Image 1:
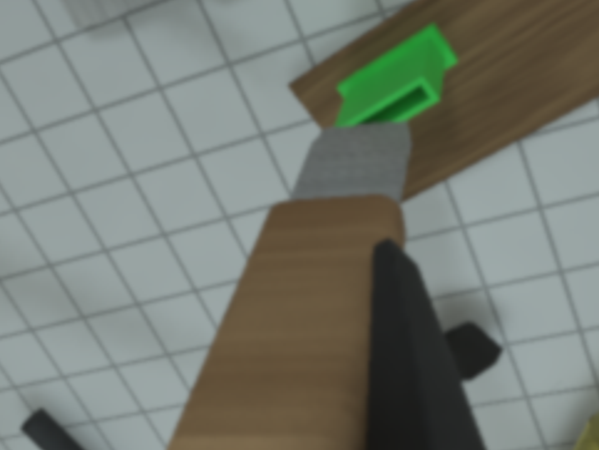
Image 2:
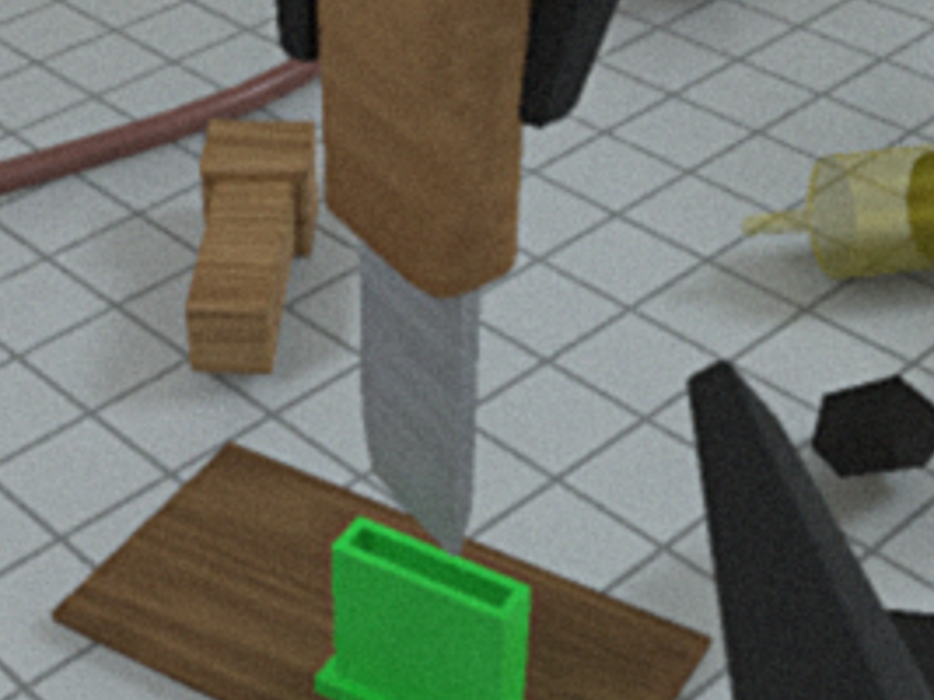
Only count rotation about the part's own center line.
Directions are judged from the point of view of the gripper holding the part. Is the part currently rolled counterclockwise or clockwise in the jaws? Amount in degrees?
27 degrees clockwise
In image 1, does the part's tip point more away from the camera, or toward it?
Away
